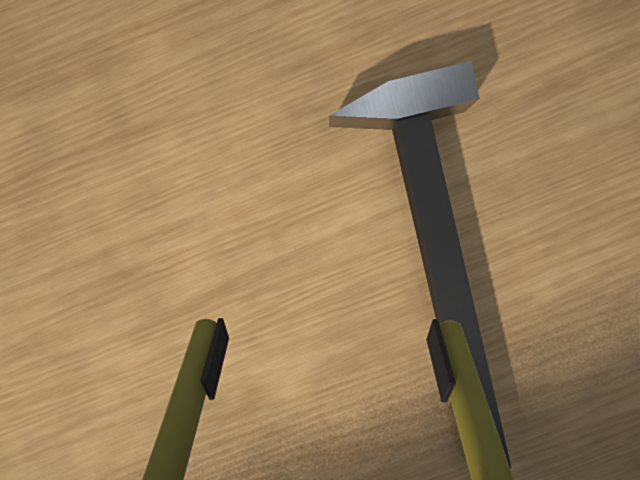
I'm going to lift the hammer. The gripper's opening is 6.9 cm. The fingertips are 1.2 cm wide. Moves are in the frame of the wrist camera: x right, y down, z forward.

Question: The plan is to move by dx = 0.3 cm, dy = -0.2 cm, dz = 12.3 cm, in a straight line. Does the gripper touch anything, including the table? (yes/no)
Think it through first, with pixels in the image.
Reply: Path of the gripper's tip: (327, 328) to (327, 281)
Height above the table: 13.3 cm to 1.1 cm
Nothing is in the way.
Answer: no

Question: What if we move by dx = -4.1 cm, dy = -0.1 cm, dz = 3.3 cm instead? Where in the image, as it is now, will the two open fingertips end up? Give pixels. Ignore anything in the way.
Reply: (153, 306) and (311, 307)

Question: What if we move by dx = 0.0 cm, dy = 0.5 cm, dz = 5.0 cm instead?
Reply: (253, 313) and (396, 314)

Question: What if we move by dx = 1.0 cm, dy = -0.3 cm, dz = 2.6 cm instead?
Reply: (267, 304) and (435, 305)

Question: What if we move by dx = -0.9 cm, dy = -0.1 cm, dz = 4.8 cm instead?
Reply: (233, 299) and (378, 300)

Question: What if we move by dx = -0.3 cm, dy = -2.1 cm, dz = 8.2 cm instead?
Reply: (258, 255) and (378, 256)

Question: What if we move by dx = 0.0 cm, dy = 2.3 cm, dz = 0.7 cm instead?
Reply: (232, 386) and (422, 388)

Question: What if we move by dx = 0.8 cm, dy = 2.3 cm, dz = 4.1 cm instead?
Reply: (267, 355) and (418, 356)
